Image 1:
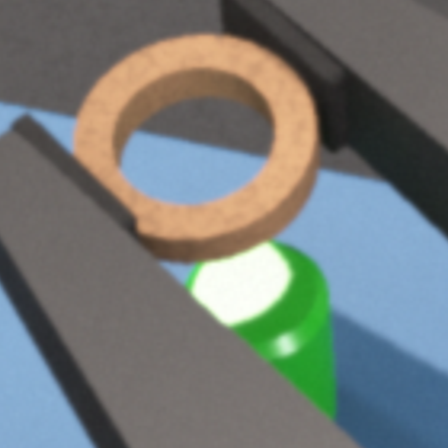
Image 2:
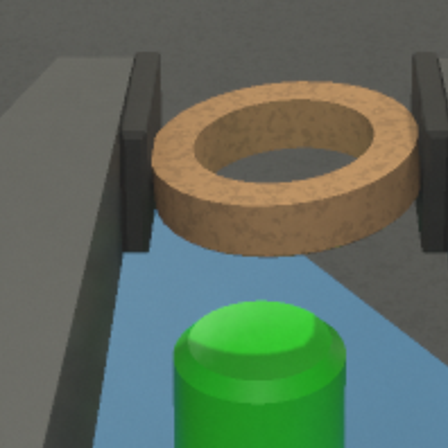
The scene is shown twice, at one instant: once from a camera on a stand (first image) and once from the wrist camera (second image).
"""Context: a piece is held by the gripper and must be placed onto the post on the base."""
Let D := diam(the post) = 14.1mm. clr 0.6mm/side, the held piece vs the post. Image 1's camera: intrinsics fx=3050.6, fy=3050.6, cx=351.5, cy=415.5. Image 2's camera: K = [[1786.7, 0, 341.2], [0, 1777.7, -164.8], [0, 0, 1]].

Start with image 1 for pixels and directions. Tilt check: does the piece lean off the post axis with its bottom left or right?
Right
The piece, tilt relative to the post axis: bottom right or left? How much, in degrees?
Right, 4.1°
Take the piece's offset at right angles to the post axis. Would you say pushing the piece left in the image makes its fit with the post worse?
Yes
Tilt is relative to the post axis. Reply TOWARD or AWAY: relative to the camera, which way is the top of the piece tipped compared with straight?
TOWARD
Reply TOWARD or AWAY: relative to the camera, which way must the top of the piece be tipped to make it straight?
AWAY
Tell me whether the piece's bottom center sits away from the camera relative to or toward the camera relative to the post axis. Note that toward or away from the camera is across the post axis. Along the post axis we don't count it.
Away
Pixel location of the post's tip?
(254, 291)
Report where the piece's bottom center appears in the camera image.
(201, 163)
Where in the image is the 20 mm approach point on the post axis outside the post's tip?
(241, 163)
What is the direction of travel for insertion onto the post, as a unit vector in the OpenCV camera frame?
[0.03, 0.54, 0.84]
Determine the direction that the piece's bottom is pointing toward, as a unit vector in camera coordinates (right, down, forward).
[0.10, 0.48, 0.87]
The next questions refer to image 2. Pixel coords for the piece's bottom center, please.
(288, 189)
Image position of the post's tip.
(259, 339)
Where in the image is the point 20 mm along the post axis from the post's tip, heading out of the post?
(259, 115)
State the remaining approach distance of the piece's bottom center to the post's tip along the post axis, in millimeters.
8.3 mm
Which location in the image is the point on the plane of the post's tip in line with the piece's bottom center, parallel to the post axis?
(288, 275)
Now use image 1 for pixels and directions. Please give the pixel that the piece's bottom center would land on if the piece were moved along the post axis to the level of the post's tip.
(207, 216)
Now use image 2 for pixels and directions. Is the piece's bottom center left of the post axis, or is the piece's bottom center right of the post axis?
Right
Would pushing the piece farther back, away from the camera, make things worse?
Yes
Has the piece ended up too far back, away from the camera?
Yes
